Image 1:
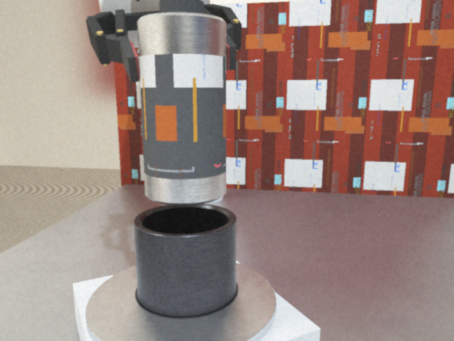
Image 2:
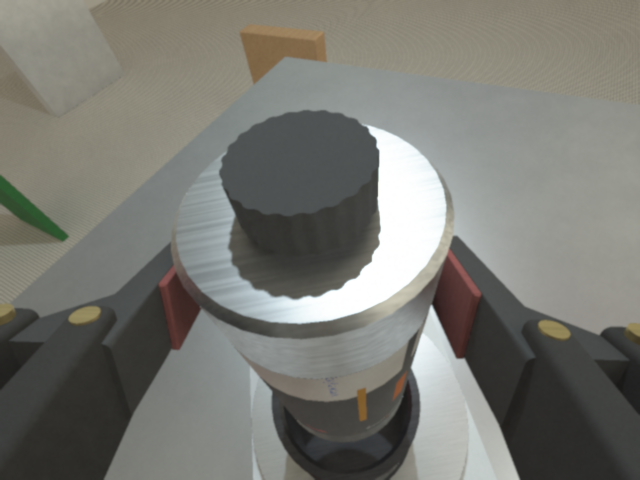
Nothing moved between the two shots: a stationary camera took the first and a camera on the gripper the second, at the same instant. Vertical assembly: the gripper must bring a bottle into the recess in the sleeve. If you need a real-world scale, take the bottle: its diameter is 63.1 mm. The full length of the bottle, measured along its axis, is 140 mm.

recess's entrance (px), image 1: [185, 217]
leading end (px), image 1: [186, 194]
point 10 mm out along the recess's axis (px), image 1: [185, 205]
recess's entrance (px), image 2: [344, 393]
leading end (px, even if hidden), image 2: [341, 372]
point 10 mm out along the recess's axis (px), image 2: [343, 389]
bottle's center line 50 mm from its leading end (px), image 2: [334, 334]
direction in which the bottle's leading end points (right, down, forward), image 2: [0.11, 0.61, 0.78]
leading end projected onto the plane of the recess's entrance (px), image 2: [344, 383]
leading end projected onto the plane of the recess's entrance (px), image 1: [186, 219]
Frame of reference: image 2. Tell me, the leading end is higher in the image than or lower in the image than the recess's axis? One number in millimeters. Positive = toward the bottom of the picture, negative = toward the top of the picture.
-5.5
